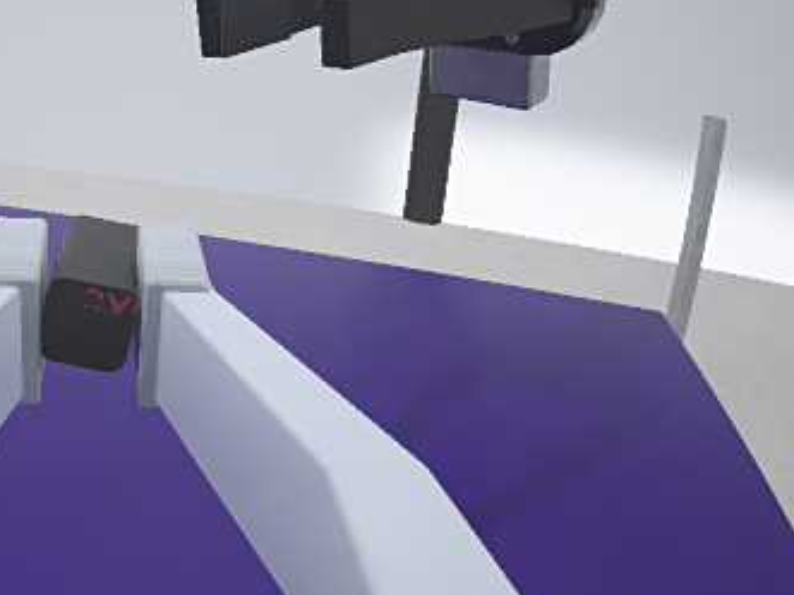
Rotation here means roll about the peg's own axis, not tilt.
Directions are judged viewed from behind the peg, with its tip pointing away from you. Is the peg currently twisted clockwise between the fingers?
Yes
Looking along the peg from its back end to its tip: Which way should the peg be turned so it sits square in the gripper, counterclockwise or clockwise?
Counterclockwise
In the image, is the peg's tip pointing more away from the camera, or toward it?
Away
